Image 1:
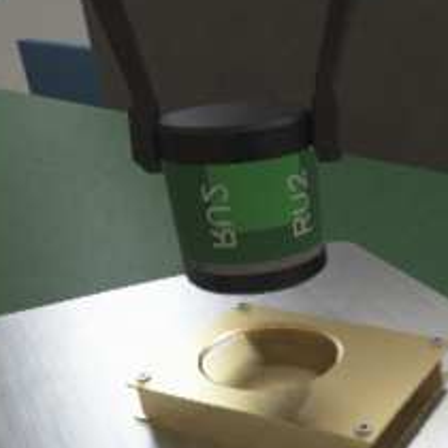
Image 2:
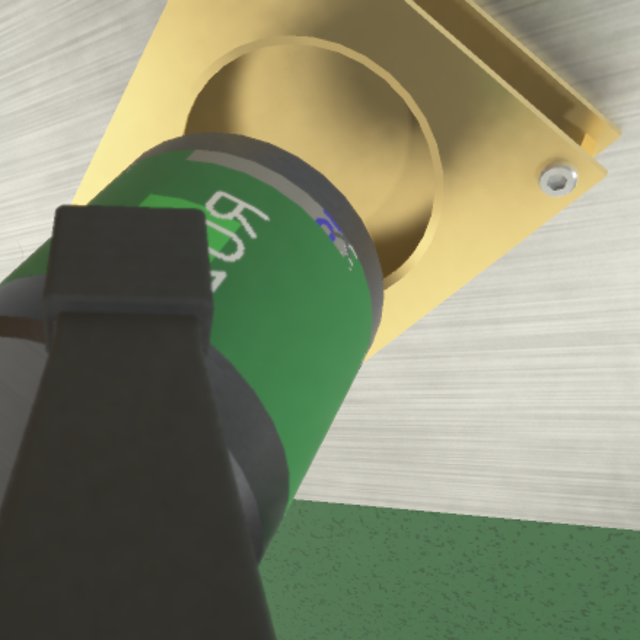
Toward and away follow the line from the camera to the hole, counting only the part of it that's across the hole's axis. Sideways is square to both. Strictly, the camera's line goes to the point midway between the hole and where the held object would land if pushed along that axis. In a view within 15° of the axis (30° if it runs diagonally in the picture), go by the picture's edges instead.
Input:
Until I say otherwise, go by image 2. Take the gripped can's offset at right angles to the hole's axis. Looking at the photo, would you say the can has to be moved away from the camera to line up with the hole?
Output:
Yes
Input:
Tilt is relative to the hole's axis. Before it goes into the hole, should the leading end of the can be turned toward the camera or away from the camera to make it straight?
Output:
toward
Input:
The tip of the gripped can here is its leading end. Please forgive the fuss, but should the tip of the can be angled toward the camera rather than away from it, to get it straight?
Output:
Yes
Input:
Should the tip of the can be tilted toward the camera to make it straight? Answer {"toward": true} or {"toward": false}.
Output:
{"toward": true}
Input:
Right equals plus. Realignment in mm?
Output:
-2 mm
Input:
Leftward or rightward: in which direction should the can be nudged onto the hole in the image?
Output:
Leftward
